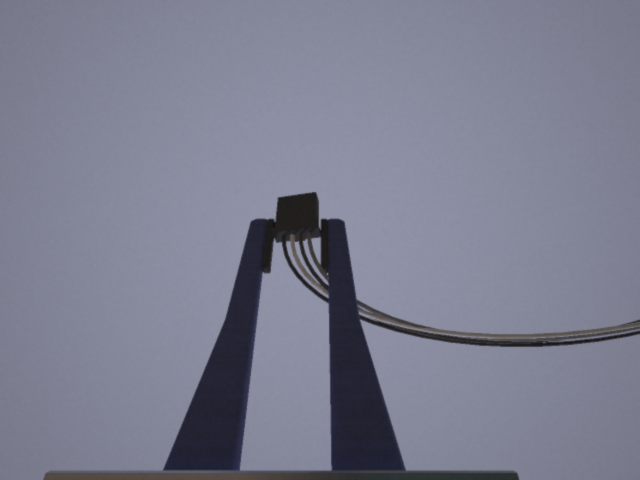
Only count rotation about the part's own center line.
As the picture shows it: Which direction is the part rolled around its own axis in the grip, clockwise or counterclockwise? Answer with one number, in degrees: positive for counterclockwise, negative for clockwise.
11
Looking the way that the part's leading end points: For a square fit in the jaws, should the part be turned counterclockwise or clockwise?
Clockwise
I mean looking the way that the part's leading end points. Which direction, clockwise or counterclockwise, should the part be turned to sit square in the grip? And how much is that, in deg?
11° clockwise
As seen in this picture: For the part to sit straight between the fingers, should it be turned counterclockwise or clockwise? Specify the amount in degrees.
11° clockwise
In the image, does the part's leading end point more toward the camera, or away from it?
Away
